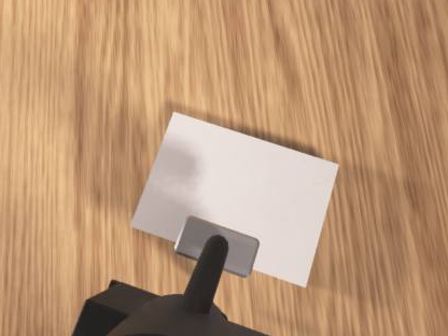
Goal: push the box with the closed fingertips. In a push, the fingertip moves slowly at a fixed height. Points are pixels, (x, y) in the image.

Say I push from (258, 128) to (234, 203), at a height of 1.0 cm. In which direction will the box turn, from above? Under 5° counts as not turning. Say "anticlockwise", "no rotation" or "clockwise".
no rotation
